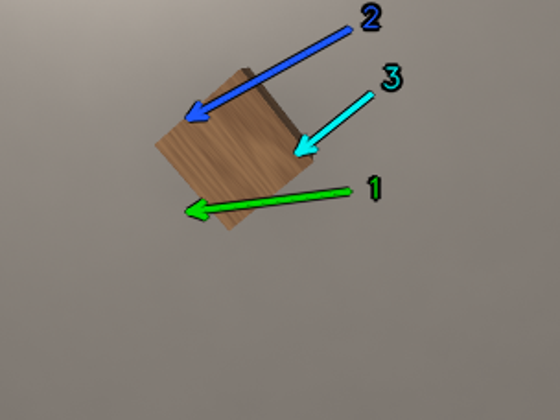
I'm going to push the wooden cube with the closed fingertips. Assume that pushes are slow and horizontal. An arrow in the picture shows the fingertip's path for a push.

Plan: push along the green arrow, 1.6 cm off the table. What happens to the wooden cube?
It slides, and turns clockwise by about 25° (seen from above).
